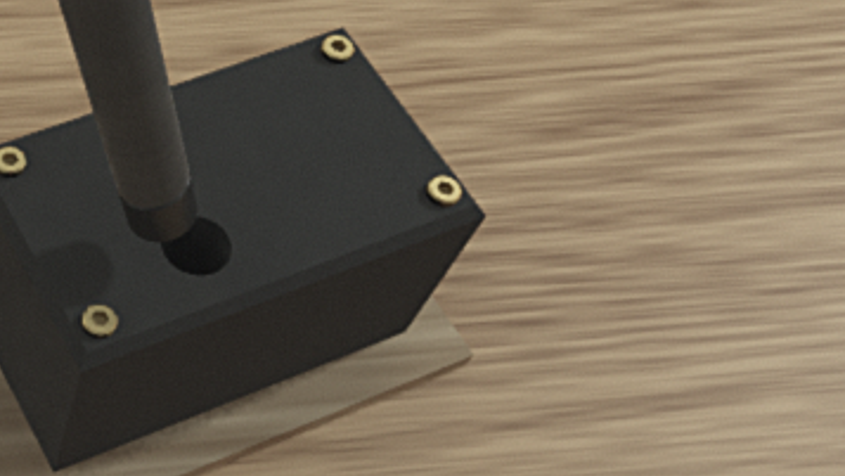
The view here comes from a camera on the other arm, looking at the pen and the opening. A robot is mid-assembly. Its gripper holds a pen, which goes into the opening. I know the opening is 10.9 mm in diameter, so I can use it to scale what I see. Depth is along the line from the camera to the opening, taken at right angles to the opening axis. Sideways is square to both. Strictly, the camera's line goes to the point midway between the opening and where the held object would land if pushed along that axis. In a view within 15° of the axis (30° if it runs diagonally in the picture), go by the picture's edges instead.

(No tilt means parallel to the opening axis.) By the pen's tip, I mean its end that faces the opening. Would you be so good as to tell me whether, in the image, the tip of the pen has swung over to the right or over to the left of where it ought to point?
It has swung 17° over to the right.
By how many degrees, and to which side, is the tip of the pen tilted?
17° to the right
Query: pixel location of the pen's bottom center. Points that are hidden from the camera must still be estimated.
(162, 215)
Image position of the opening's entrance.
(196, 245)
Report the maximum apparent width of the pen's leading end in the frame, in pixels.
58 px
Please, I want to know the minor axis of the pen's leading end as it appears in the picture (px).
47 px
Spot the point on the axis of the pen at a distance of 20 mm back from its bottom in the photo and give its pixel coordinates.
(141, 136)
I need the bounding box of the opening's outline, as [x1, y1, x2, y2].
[161, 216, 231, 275]
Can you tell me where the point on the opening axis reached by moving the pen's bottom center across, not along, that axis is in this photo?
(207, 216)
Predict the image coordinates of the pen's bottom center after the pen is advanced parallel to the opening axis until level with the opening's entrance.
(153, 244)
